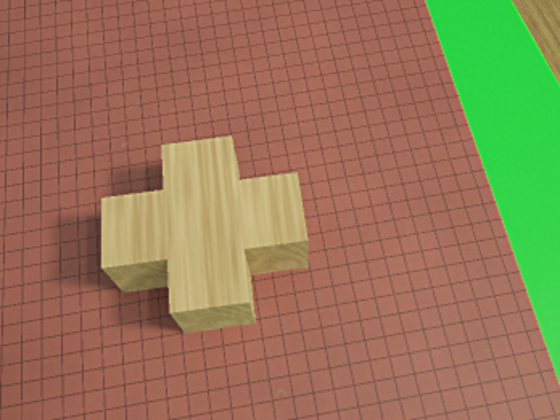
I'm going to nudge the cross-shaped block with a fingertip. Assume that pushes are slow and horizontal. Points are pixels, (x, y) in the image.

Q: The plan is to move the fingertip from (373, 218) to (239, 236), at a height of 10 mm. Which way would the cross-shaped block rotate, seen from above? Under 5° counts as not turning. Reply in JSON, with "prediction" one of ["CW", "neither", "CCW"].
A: {"prediction": "neither"}

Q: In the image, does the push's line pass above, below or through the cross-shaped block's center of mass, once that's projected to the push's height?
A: Through it
